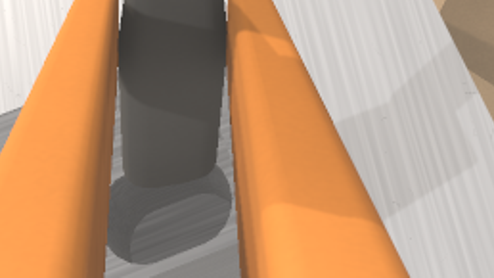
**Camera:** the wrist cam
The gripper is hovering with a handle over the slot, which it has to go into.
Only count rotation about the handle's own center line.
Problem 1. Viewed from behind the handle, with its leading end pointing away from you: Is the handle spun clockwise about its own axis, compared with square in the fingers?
no
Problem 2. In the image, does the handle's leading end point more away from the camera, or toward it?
away
